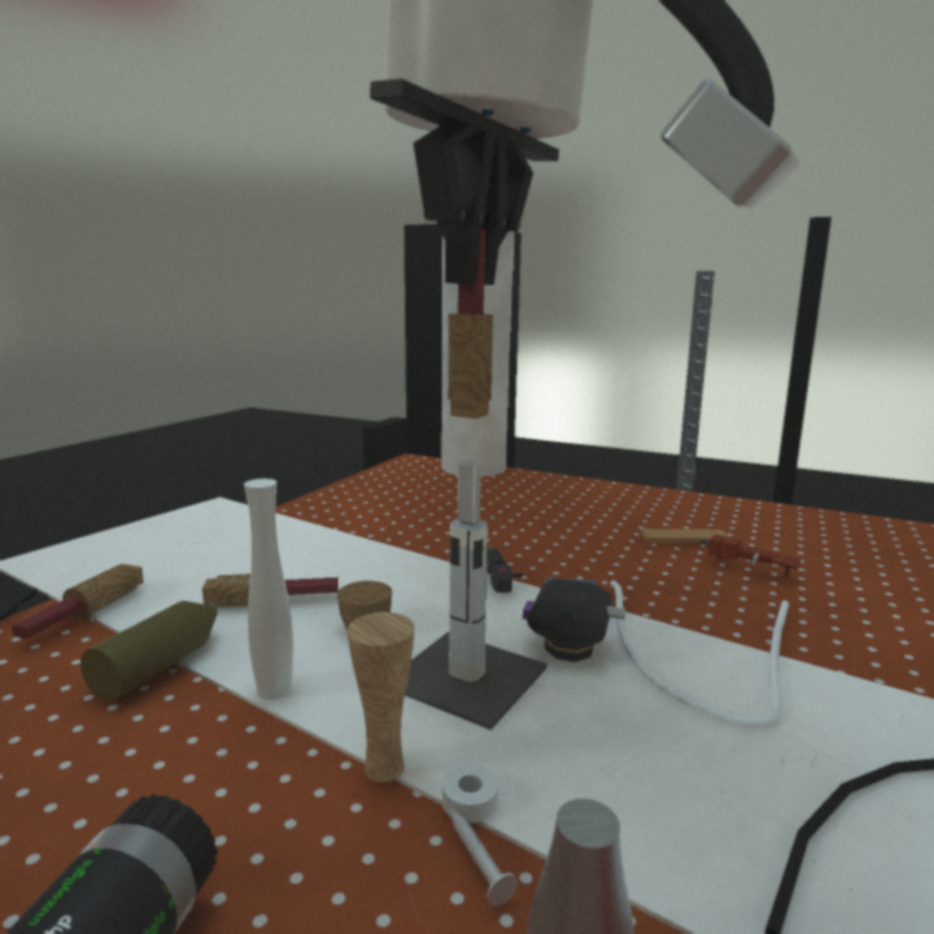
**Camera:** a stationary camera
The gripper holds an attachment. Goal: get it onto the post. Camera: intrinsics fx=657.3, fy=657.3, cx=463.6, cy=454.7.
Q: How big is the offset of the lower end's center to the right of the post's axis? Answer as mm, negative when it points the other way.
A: -0.3

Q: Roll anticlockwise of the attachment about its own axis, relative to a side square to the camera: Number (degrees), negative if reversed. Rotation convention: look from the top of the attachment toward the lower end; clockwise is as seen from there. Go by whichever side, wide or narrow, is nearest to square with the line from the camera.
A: -31.2

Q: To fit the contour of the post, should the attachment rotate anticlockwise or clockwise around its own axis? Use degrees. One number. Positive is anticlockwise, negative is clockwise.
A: 0.0

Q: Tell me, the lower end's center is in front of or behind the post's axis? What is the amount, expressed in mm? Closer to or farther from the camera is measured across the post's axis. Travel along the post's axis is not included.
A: Can't tell exactly from this view: probably between 11.0 mm in front and 1.0 mm behind. I'd look again from closer, or from another side.
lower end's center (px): x=469, y=415
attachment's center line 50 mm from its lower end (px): x=470, y=310
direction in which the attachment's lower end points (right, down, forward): [-0.01, 0.97, 0.24]
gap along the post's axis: 23.0 mm
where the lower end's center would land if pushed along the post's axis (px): x=468, y=461
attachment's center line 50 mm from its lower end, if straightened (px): x=470, y=310
